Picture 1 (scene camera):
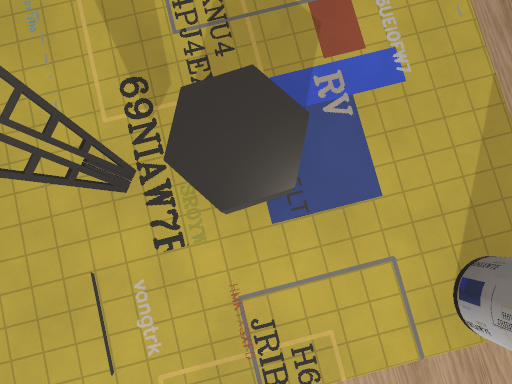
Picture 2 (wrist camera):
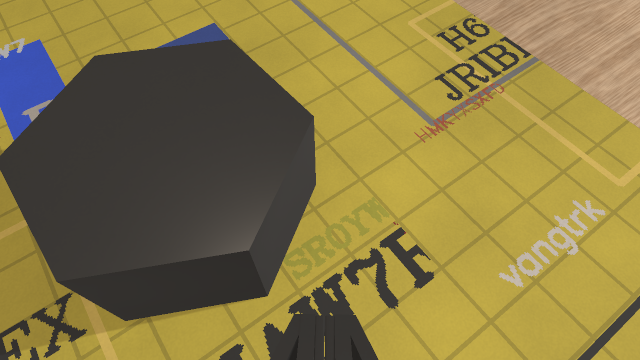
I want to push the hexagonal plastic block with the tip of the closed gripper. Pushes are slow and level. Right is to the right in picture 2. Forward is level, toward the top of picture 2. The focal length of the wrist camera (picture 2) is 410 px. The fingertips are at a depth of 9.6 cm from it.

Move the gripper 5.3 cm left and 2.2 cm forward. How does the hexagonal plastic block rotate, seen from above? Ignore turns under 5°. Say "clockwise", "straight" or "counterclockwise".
clockwise

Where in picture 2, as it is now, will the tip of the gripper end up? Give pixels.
(122, 244)

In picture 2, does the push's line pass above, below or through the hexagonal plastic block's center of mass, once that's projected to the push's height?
Below it
